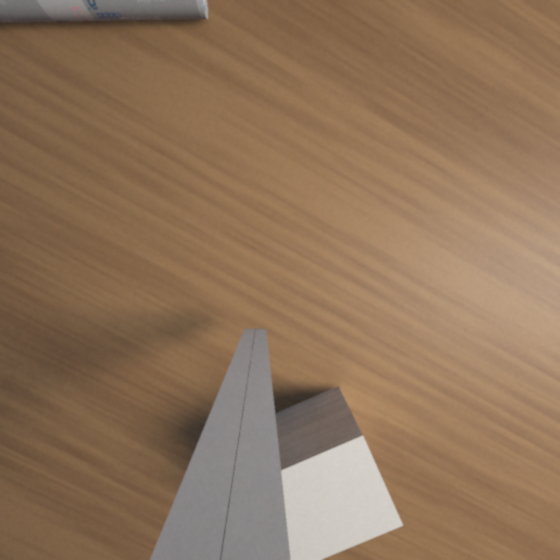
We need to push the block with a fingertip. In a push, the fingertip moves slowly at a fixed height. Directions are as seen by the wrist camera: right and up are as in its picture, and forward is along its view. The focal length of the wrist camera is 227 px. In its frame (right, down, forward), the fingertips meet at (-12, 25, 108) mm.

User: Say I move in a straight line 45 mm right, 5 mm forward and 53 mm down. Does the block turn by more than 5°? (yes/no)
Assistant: yes
